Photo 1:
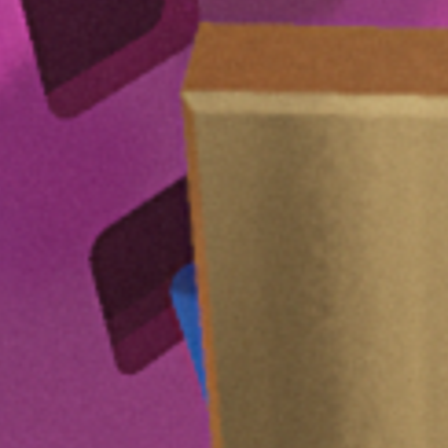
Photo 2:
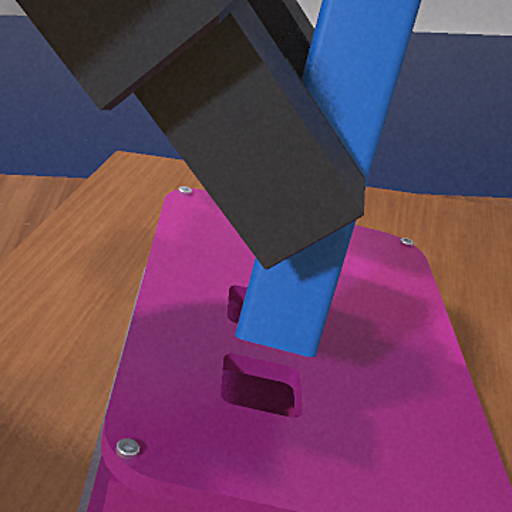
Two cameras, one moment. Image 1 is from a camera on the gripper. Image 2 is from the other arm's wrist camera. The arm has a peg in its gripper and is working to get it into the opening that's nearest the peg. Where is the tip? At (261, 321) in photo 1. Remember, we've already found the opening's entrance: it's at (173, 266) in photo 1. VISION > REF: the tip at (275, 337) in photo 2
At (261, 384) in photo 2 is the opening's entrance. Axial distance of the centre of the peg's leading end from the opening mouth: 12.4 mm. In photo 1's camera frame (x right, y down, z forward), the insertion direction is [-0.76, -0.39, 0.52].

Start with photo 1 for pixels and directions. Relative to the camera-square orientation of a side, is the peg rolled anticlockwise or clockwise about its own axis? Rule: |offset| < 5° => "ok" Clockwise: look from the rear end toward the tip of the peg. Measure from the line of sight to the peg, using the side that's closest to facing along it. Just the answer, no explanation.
anticlockwise

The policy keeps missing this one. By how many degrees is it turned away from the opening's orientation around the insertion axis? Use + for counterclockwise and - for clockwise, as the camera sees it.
-7.3°

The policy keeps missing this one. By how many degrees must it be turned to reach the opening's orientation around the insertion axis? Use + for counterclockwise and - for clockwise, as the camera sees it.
7.3°

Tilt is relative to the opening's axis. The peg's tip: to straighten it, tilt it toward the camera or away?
Toward, by 15.9°.

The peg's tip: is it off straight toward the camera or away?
Away, by 15.9°.

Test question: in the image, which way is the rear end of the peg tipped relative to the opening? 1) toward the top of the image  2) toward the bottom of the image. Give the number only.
1

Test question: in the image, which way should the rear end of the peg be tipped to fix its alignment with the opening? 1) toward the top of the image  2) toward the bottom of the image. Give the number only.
2

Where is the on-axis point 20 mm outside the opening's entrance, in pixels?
(325, 352)

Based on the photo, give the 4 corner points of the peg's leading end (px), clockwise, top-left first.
(165, 277), (304, 203), (350, 361), (218, 441)

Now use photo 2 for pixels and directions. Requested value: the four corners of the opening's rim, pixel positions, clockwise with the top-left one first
(224, 351), (299, 368), (303, 420), (220, 401)

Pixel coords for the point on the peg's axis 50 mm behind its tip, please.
(346, 83)

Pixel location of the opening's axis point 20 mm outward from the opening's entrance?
(289, 308)

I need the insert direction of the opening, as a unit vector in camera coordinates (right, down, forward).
[-0.20, 0.79, 0.59]

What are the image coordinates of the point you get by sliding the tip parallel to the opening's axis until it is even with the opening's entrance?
(259, 383)

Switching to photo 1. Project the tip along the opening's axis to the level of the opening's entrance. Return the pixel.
(169, 269)

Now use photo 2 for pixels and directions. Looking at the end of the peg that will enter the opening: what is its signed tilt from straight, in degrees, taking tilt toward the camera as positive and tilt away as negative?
18.9°

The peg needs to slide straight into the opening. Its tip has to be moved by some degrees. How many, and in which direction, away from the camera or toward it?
18.9 degrees, away from the camera.
